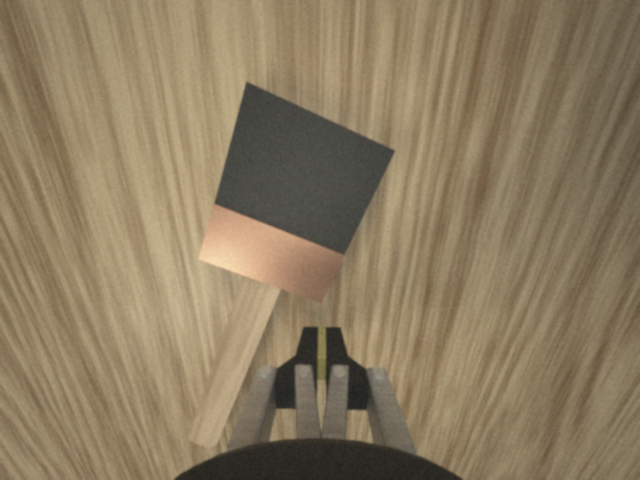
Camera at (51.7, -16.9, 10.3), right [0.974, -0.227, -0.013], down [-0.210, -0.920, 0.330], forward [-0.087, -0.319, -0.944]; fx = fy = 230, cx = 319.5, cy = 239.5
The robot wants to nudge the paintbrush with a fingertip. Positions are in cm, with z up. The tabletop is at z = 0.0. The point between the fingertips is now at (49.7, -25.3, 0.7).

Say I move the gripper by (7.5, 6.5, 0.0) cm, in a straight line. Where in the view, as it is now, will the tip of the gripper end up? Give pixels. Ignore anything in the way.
(467, 177)

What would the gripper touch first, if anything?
Nothing
